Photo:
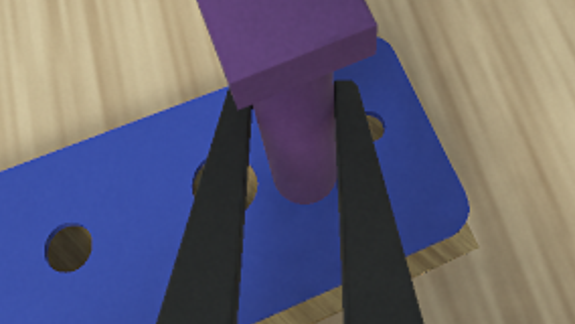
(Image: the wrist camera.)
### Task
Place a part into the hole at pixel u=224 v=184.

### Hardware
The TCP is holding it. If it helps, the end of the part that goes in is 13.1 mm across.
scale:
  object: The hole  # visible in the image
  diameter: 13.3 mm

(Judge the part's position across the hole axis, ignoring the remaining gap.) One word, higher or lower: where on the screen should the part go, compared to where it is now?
lower
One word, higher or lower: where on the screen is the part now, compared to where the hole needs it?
higher
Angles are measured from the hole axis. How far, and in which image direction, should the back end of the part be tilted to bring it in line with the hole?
4° to the right
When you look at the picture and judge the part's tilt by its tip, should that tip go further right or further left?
The tip should go further left.
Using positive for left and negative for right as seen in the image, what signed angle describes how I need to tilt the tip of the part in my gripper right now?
4°
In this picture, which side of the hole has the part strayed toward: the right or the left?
It has strayed toward the right.
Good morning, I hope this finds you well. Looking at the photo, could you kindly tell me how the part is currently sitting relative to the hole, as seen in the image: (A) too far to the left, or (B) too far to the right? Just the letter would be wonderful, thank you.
B
